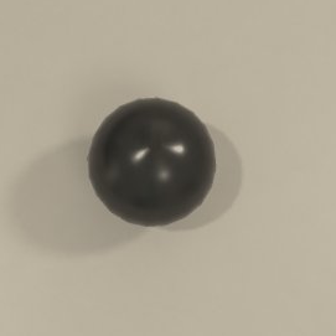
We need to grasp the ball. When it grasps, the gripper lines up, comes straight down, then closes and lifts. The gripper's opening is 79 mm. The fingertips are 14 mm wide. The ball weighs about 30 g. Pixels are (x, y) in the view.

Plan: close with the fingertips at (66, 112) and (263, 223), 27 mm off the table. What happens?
It's held firmly, and lifts cleanly.
